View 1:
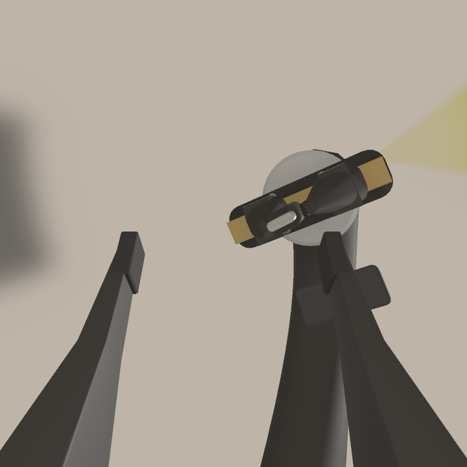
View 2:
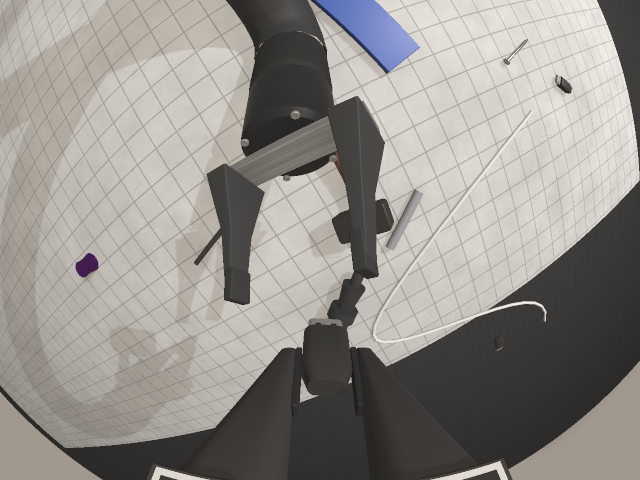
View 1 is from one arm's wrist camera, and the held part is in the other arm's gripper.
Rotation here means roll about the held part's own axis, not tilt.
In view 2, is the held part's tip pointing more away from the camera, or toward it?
Away

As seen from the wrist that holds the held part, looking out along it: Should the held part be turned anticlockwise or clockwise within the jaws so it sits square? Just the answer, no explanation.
Anticlockwise

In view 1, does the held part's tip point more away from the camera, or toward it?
Toward

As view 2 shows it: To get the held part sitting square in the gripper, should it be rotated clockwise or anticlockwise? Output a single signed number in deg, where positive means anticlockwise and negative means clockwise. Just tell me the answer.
5

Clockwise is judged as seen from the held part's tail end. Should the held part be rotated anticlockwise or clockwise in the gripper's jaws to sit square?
Anticlockwise
